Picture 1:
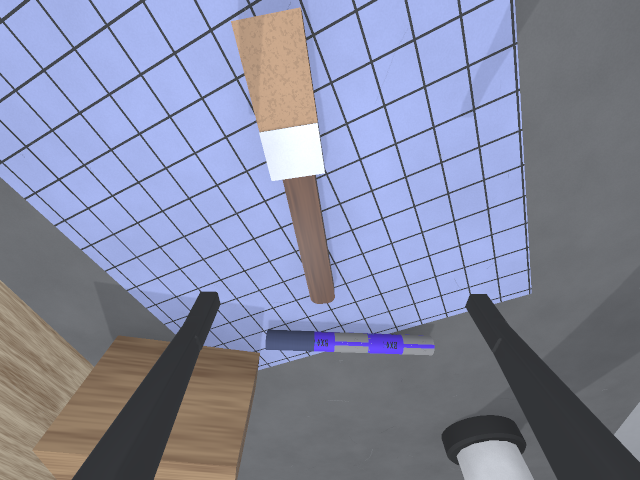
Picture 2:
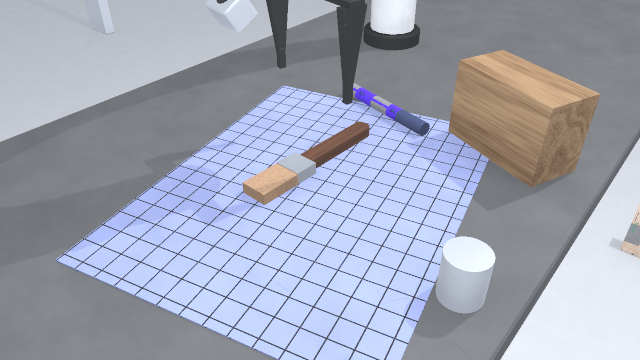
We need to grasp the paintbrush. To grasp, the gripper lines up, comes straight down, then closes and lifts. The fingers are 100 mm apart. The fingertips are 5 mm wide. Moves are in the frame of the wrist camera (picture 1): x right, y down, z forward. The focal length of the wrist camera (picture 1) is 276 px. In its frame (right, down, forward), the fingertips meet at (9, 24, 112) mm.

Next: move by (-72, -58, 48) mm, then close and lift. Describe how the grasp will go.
A finger hits the paintbrush on the way in.

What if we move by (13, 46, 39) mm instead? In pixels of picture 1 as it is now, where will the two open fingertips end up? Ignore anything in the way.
(270, 366) and (452, 368)

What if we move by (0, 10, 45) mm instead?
(248, 299) and (424, 300)
